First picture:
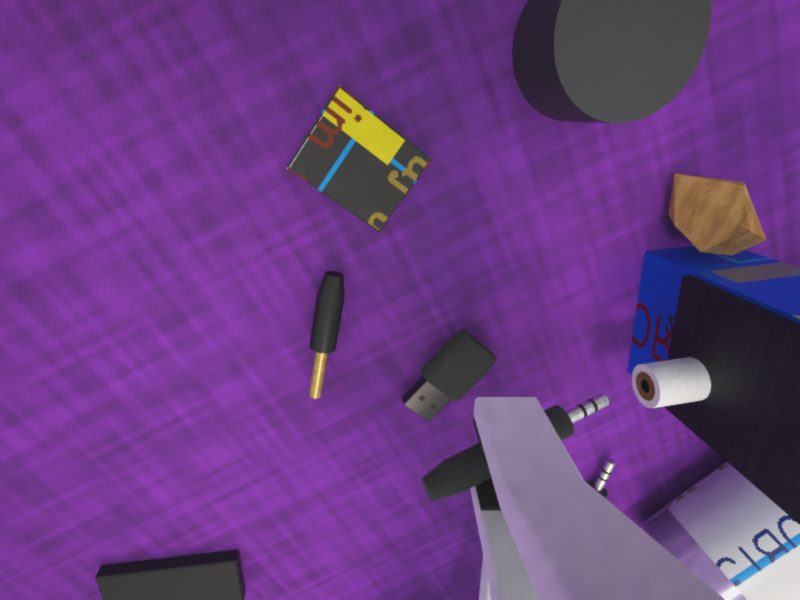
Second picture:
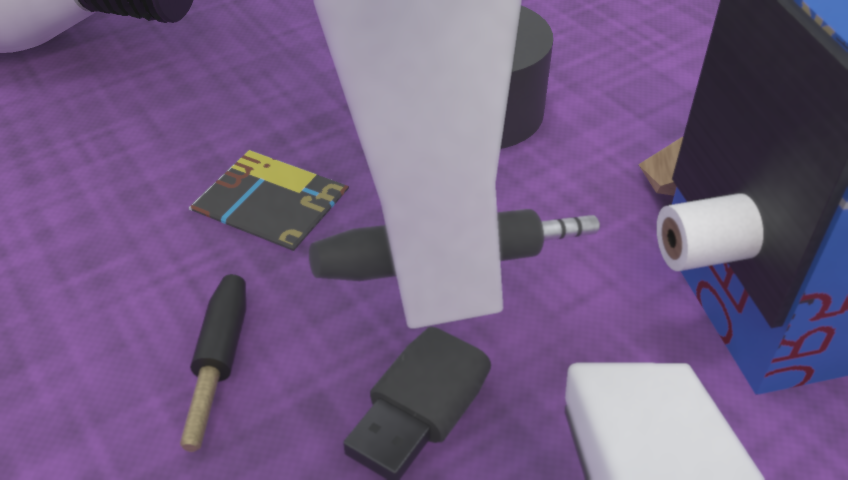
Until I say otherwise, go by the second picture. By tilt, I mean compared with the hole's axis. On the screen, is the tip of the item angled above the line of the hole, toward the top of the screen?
No
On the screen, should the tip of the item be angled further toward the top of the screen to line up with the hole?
Yes
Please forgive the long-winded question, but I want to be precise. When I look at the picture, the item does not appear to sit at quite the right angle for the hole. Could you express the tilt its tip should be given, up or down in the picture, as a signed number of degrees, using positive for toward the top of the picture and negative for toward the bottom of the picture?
+2°
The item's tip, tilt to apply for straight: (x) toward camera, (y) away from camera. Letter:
x
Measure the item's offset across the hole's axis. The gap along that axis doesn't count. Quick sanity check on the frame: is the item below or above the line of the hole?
Above
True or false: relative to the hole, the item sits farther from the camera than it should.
False
